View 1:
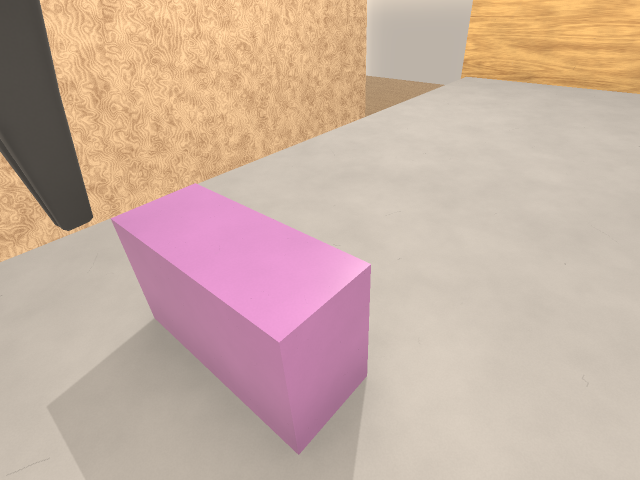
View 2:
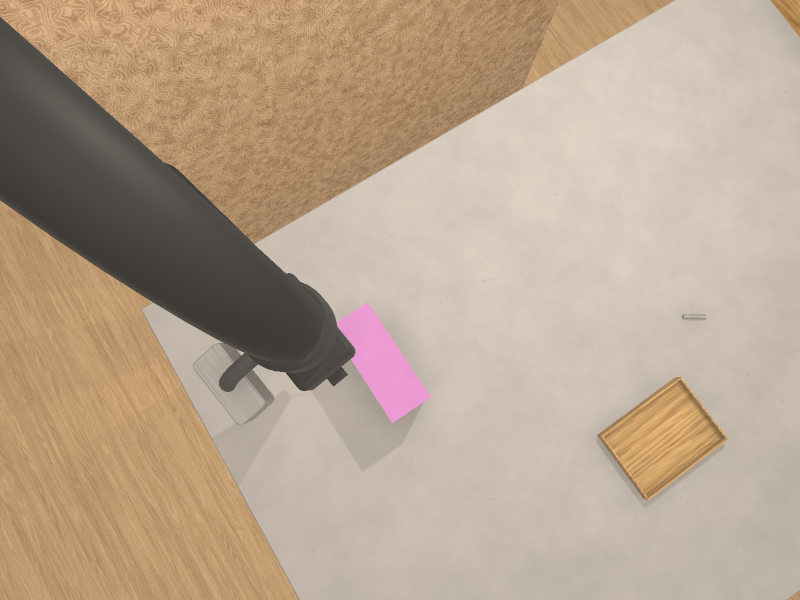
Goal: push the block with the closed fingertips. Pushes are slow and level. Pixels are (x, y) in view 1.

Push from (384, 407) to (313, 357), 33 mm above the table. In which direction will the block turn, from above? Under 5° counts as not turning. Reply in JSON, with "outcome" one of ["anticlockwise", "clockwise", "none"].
{"outcome": "none"}
